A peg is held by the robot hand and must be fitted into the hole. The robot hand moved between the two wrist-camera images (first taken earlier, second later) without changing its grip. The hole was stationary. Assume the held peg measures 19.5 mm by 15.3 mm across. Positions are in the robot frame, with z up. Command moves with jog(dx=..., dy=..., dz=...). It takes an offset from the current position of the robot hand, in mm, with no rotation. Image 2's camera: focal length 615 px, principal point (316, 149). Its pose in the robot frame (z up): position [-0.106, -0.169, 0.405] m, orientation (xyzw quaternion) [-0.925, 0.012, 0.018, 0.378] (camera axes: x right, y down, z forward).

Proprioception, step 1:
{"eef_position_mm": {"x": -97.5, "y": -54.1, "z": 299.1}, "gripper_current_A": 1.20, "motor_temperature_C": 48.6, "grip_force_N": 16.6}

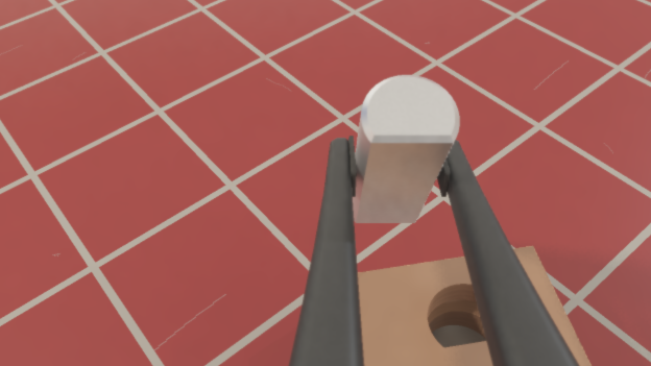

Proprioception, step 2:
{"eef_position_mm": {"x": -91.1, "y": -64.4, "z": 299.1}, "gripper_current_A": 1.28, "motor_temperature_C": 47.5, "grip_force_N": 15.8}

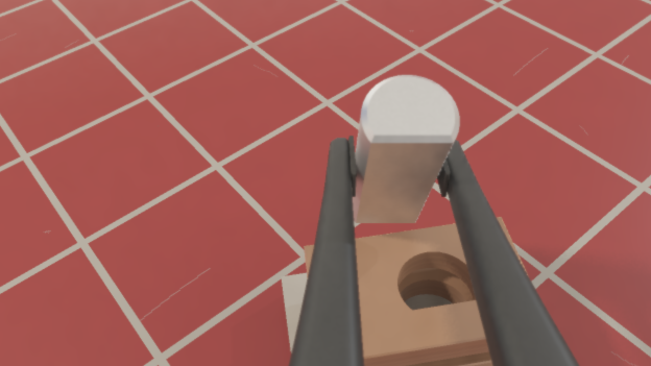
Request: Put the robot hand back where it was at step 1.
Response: jog(dx=-6.4, dy=10.3, dz=0.0)
